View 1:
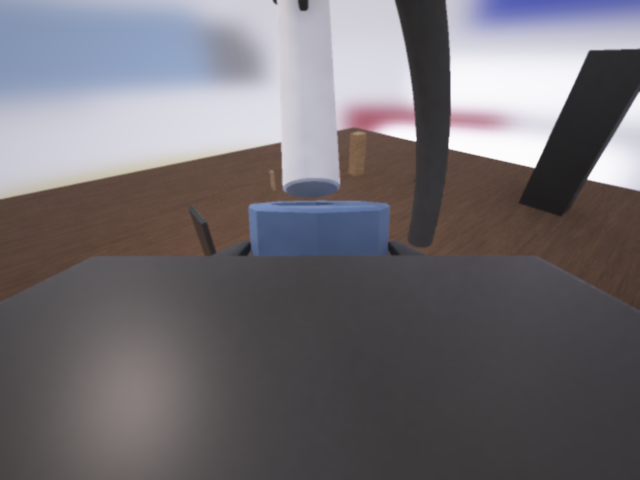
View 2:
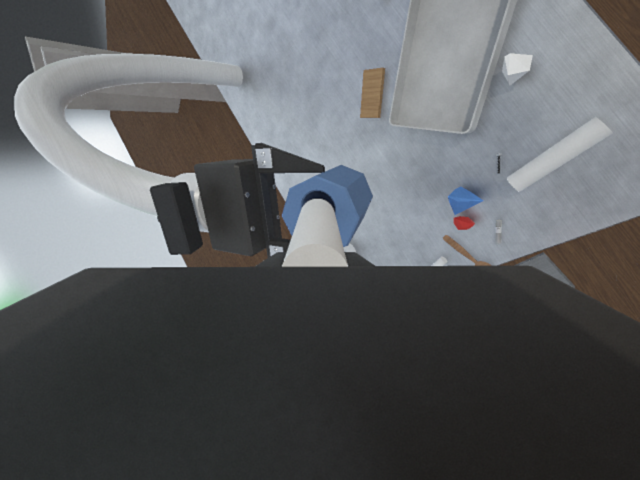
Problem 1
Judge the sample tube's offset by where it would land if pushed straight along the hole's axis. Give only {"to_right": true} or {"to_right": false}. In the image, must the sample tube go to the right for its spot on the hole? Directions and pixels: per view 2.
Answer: {"to_right": false}

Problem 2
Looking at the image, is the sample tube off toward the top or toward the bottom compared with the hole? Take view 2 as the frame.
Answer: It's off toward the bottom of the image.

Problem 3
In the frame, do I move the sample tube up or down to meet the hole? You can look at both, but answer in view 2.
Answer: up

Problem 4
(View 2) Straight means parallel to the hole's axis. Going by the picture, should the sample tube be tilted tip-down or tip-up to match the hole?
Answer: tip-up

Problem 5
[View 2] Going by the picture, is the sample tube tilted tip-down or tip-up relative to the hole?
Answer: tip-down

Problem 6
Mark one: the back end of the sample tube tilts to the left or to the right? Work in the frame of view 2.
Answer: right

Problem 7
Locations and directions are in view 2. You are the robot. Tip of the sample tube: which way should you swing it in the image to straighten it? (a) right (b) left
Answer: a
